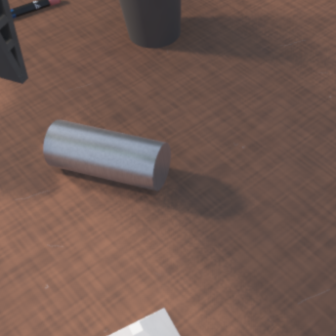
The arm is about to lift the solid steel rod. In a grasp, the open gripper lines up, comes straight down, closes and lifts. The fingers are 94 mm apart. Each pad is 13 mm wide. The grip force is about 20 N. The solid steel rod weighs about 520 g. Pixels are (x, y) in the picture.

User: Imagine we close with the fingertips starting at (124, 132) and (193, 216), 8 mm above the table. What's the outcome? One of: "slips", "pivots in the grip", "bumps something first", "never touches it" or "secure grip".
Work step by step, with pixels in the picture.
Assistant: Way in: clear.
The fingers overlap it by 25 mm from their tips.
They meet a corner or a slope.
That's too steep for friction to hold.
Answer: slips
